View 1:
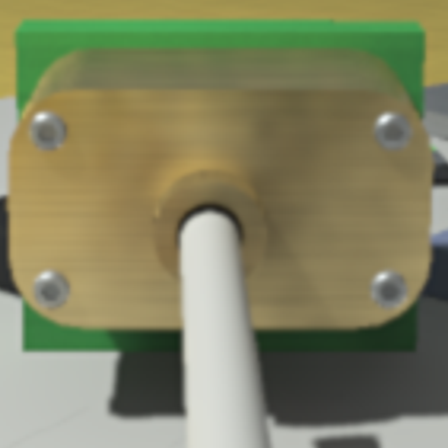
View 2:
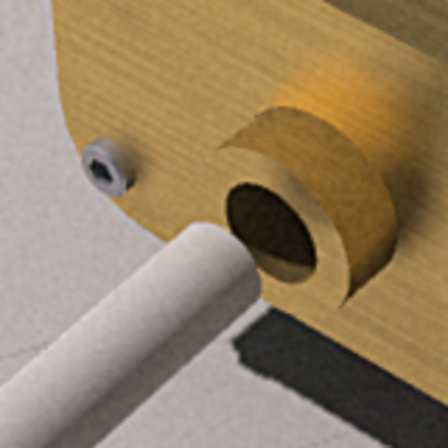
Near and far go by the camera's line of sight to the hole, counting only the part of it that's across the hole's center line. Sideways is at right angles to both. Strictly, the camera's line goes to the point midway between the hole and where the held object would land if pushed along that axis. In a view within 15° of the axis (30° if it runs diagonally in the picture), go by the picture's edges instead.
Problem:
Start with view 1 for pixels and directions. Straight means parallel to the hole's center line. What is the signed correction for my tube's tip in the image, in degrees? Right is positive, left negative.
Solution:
2°
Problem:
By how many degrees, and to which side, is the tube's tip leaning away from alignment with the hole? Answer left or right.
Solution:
2 degrees, left
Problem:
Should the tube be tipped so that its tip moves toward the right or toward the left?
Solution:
Its tip should move toward the right.
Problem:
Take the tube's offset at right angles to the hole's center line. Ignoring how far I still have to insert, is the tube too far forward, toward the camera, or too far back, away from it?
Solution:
It's too far forward.
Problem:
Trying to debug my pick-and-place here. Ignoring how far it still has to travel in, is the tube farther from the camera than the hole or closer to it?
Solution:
Closer
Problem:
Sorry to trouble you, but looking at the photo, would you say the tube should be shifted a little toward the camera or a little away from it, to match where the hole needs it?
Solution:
away
